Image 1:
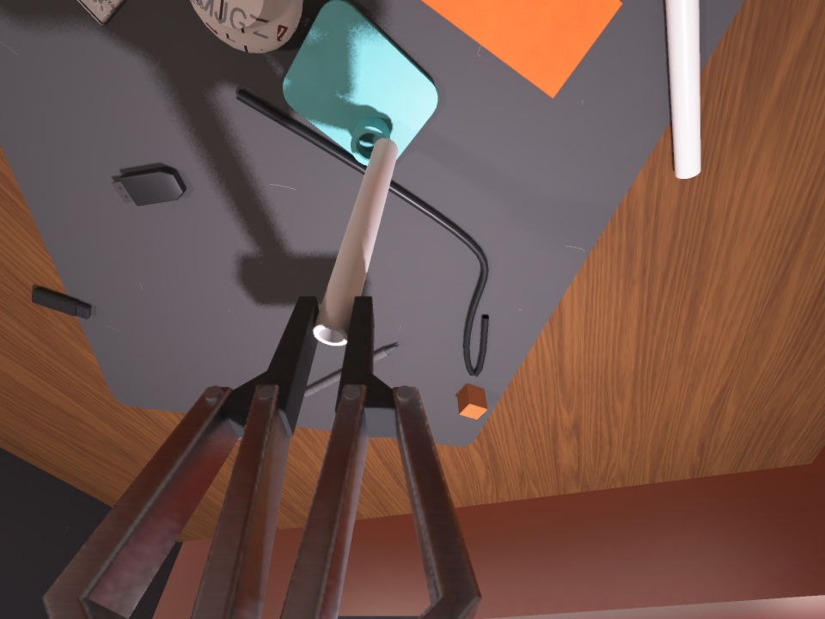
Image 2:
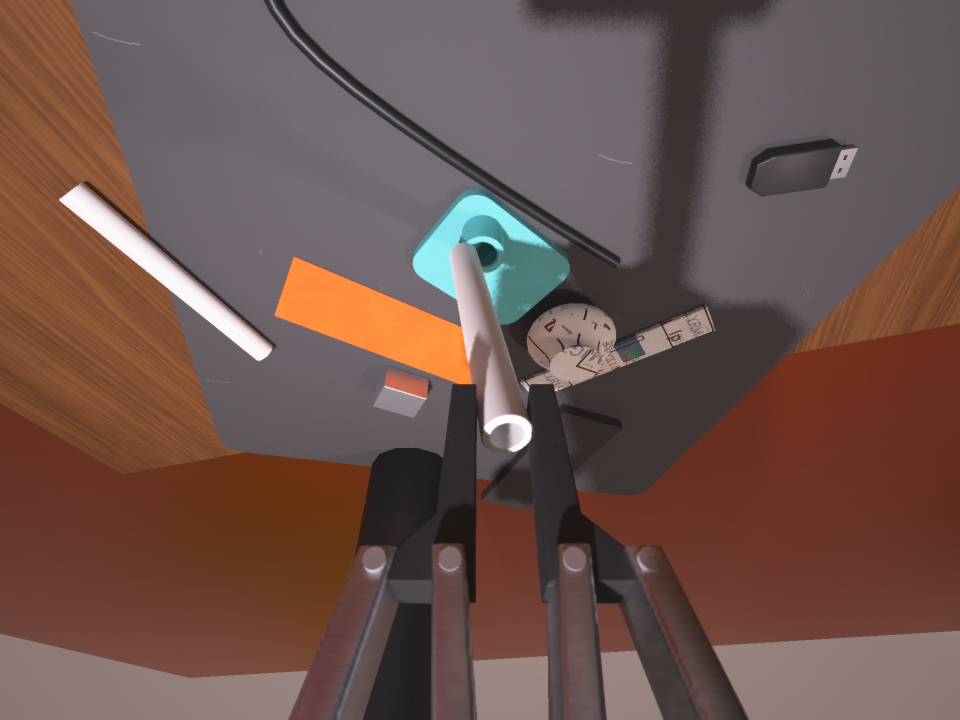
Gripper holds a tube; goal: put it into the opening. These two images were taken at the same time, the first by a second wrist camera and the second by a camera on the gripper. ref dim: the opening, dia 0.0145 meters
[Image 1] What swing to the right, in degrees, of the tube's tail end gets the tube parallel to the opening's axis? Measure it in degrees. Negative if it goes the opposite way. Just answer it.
+4

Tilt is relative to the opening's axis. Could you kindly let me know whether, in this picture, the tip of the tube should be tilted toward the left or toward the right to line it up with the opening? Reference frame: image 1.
The tip should be tilted toward the left.

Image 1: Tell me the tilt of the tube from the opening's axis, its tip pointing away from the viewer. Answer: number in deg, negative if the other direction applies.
-13

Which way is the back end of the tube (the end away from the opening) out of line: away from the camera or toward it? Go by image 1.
Away from the camera
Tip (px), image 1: (386, 149)
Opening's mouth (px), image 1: (369, 146)
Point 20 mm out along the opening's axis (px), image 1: (366, 159)
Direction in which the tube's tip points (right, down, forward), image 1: [0.12, -0.79, 0.60]
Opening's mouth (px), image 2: (482, 255)
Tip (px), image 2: (463, 256)
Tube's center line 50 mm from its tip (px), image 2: (474, 302)
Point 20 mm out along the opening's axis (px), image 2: (482, 279)
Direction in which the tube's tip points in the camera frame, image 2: [-0.12, -0.56, 0.82]
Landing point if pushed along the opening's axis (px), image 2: (463, 254)
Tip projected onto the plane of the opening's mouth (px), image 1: (386, 148)

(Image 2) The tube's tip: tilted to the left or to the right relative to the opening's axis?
Left

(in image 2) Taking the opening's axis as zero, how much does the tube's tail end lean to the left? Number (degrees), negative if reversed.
-7
